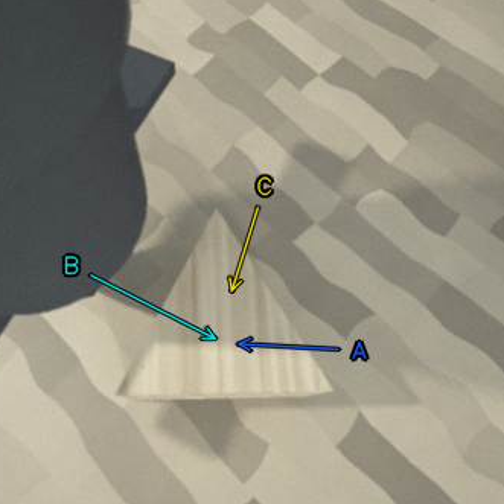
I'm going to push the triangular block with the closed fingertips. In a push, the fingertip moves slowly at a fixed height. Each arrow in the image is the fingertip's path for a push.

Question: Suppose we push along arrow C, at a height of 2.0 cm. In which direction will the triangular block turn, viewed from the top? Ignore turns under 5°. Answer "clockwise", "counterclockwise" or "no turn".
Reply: counterclockwise
